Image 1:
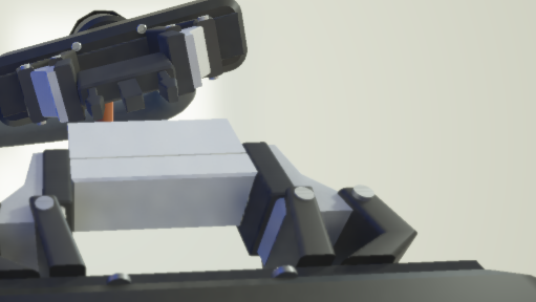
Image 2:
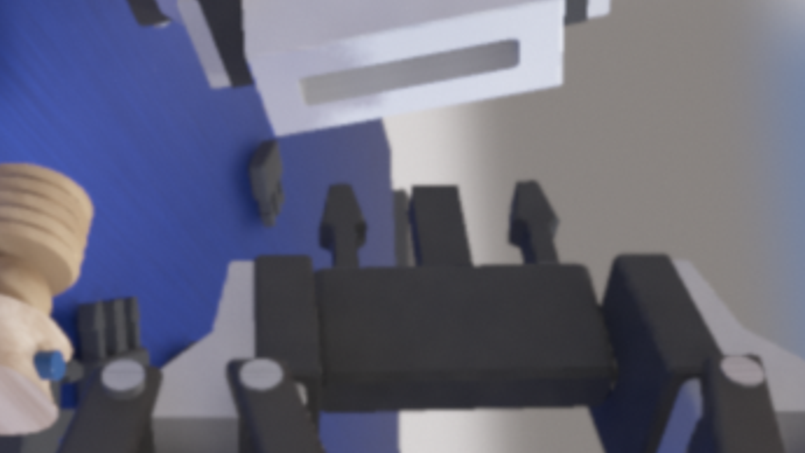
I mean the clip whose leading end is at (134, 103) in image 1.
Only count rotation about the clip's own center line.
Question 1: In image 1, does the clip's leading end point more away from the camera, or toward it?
Toward
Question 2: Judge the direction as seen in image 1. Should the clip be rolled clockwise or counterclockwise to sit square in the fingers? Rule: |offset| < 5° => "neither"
neither
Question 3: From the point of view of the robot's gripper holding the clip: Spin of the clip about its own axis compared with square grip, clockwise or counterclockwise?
Counterclockwise
